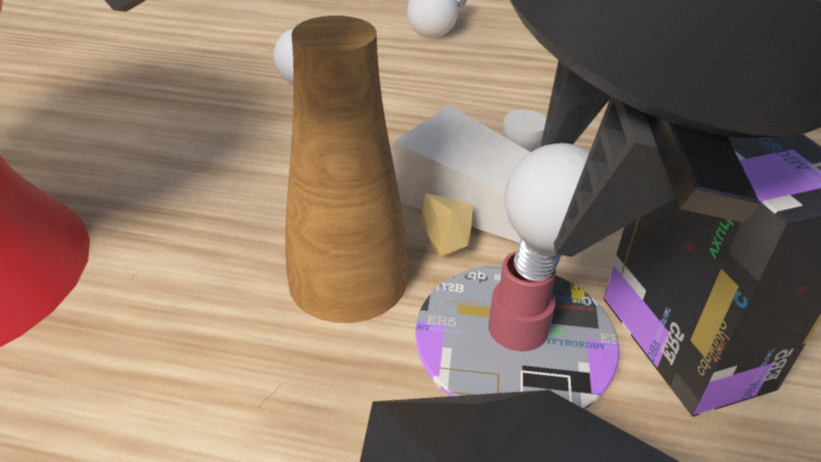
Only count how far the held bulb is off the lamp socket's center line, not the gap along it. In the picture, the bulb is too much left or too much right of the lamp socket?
Too much right
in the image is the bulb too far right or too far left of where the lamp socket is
too far right
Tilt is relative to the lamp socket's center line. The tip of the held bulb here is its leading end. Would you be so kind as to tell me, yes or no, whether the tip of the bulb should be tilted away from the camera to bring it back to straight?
No
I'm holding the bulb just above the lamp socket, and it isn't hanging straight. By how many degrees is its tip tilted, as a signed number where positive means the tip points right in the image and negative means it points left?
-6°
